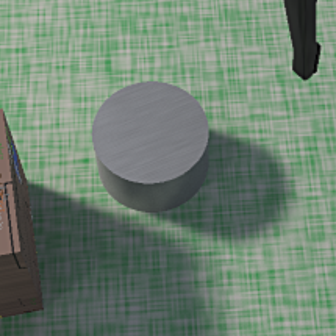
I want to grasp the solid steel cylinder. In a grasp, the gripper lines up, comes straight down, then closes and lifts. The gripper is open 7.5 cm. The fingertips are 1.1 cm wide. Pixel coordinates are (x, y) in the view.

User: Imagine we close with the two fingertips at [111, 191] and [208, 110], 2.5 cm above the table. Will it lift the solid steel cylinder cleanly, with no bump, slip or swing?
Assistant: Yes
